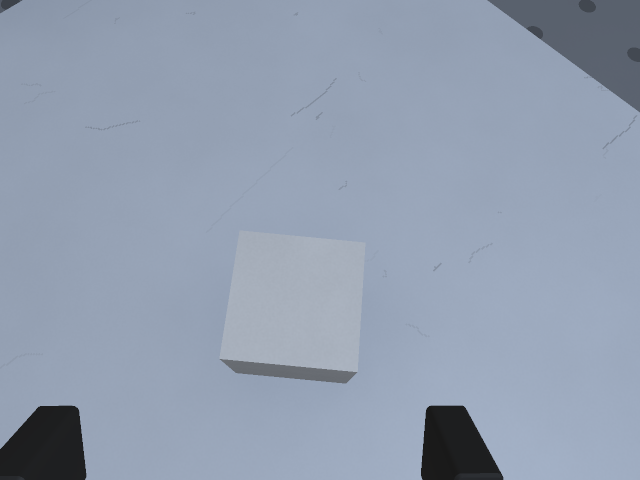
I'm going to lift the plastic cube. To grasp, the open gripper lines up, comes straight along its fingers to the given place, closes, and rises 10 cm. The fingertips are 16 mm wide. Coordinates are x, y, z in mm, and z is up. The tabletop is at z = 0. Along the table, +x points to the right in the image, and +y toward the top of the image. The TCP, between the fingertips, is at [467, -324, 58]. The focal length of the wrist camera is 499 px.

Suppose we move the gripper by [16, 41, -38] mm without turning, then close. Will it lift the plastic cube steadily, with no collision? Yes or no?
Yes

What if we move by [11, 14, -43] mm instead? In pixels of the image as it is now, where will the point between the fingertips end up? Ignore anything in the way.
[303, 388]
